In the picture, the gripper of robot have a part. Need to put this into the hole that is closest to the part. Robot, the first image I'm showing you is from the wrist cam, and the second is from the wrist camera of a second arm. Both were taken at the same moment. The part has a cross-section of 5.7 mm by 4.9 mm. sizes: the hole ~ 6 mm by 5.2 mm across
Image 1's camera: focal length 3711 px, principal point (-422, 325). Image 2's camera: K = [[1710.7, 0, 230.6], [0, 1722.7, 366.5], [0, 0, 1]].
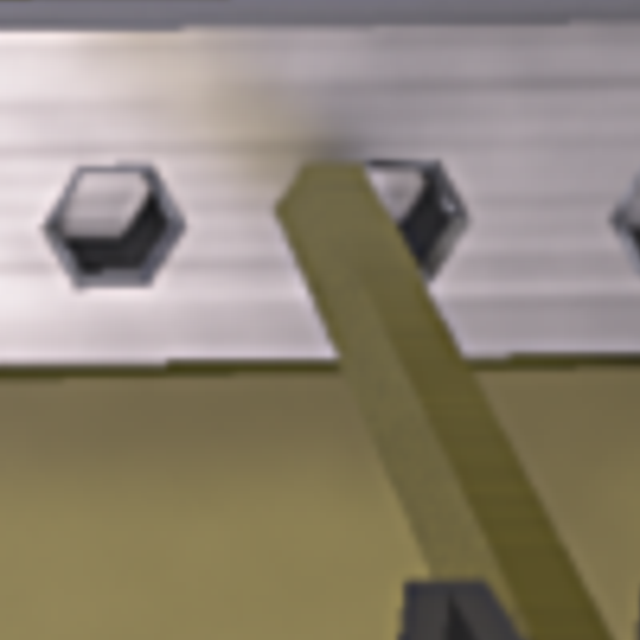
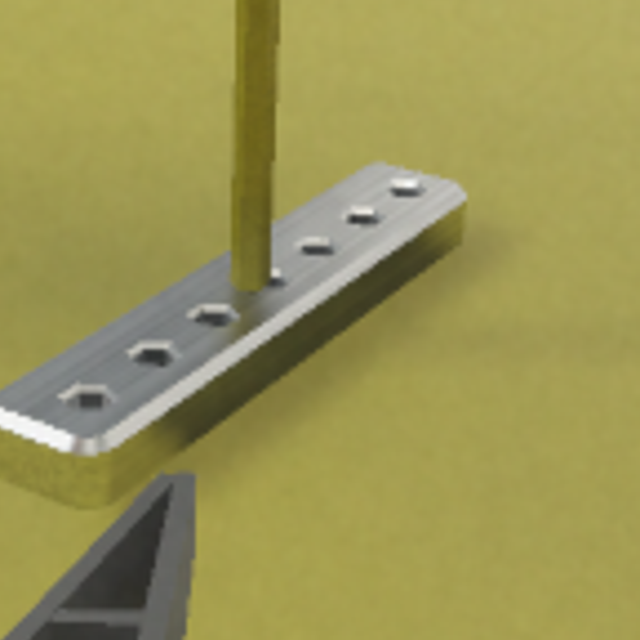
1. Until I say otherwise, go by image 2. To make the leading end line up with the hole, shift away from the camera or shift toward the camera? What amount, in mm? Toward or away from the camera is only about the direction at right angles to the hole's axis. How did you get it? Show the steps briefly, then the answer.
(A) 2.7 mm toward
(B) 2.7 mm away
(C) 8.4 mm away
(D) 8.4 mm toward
Image 2: leading end at (249, 284), hole at (267, 279)
Image 1: leading end at (329, 208), hole at (398, 222)
Let g be the gap along the axis, d the offset away from image 2's camera, and s the offset to the right in image 2
s ≈ -2.6 mm
In image 2 it looks -0.8 mm out along the axis: 0.91 g + 0.42 d = -0.8
In image 1 it looks -2.2 mm across the axis (right is positive): 0.98 d - 0.18 s = -2.2
Solving: g = 0.4 mm, d = -2.7 mm
=> B
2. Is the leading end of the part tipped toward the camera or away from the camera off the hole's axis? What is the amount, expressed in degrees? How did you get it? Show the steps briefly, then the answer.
If it were straight, the part would be seen about 65° from end-on
It's seen about 60° from end-on
Its tail end leans 65 - 60 = 5° toward the camera, so its leading end points away from the camera
=> 5° away
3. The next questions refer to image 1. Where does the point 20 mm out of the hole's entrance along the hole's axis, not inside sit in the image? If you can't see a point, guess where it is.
(505, 348)
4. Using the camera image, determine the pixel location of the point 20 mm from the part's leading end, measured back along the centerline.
(395, 347)
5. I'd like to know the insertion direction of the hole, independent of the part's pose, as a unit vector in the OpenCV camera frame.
[-0.03, -0.31, 0.95]
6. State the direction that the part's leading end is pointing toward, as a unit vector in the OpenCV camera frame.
[0.04, -0.34, 0.94]
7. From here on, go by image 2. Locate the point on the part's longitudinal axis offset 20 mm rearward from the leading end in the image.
(253, 155)
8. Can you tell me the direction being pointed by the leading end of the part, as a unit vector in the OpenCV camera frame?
[-0.02, 0.84, 0.54]
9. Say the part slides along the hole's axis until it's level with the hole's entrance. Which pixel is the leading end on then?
(249, 286)
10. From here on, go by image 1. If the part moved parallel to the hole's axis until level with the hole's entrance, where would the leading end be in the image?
(327, 207)
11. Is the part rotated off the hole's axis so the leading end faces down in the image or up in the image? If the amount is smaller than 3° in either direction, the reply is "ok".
ok
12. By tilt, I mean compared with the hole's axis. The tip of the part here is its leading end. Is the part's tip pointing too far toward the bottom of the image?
No
